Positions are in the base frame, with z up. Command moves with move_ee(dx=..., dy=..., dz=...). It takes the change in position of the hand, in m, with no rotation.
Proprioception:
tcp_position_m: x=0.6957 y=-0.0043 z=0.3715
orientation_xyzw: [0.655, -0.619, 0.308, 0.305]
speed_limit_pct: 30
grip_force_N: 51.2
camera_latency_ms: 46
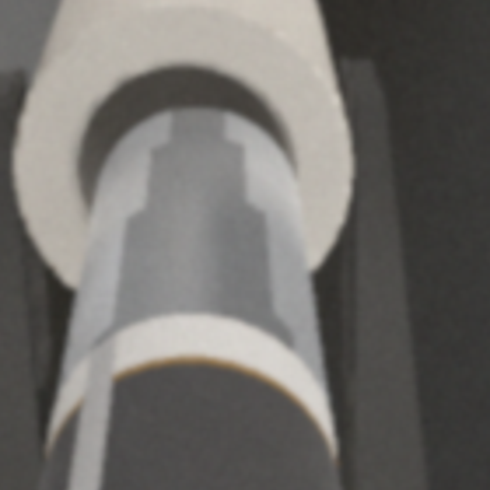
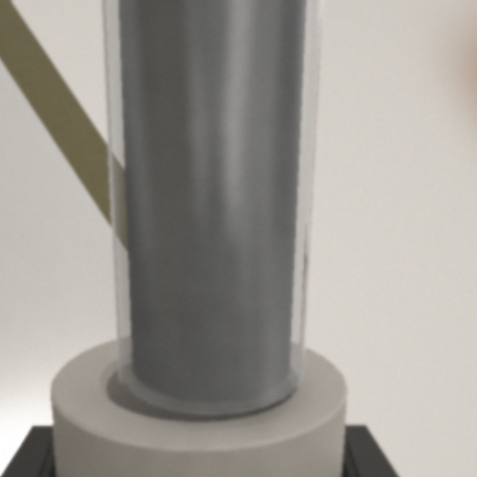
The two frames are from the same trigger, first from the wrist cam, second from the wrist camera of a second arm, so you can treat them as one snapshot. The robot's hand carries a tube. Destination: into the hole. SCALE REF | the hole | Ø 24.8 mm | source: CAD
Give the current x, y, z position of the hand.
x=0.6957 y=-0.0043 z=0.3715
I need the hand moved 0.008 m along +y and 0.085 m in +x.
move_ee(dx=0.0850, dy=0.0080, dz=0.0000)
